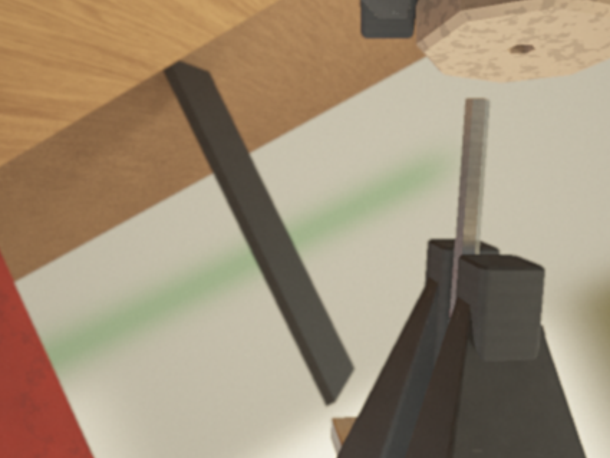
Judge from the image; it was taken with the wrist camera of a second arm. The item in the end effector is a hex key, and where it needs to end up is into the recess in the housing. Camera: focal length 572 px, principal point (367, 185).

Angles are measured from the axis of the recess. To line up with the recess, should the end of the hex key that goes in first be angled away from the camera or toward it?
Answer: away

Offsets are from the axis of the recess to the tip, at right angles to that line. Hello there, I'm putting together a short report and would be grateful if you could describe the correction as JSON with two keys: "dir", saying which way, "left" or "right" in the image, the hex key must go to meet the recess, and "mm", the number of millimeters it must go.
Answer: {"dir": "right", "mm": 6.9}

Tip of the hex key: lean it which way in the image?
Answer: Left

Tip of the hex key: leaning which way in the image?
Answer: Right

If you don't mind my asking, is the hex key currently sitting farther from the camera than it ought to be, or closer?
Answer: closer

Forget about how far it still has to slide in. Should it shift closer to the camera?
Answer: No

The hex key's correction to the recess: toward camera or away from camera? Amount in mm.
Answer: Away from camera, 3.3 mm.
